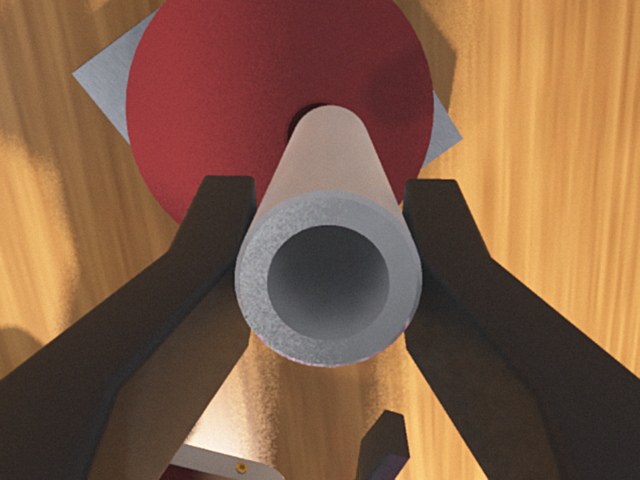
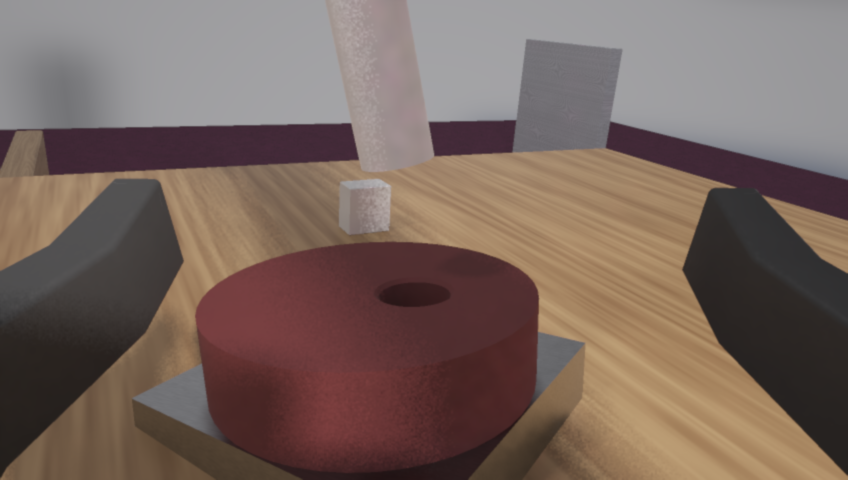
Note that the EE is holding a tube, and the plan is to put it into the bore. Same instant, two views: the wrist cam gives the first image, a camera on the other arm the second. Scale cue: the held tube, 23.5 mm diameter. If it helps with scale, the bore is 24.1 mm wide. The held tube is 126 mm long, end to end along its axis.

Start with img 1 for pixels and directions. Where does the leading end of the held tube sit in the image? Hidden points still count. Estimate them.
[330, 144]

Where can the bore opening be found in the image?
[320, 136]

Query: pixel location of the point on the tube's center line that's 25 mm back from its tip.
[330, 157]

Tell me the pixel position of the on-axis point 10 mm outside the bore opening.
[324, 140]

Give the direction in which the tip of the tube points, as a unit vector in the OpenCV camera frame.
[0.02, -0.27, 0.96]

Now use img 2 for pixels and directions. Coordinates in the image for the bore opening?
[414, 291]

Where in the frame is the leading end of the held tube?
[397, 161]

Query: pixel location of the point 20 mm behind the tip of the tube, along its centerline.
[385, 98]

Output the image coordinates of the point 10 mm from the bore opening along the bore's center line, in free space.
[413, 262]

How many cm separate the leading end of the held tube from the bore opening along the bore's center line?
4.31 cm

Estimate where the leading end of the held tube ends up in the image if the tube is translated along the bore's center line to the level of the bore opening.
[402, 288]

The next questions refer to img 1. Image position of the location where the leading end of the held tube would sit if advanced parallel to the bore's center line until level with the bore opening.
[312, 125]

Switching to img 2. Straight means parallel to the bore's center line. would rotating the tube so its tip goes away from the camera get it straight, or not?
no

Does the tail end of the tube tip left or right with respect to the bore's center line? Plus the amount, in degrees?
8.9 deg left

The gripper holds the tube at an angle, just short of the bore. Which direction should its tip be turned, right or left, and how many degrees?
Left, 8.9 degrees

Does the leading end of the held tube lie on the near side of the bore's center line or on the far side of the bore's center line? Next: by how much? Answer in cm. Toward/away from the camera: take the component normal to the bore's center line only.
0.27 cm to the far side

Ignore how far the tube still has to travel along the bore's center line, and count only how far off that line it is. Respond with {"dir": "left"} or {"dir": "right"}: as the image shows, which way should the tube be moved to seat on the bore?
{"dir": "right"}
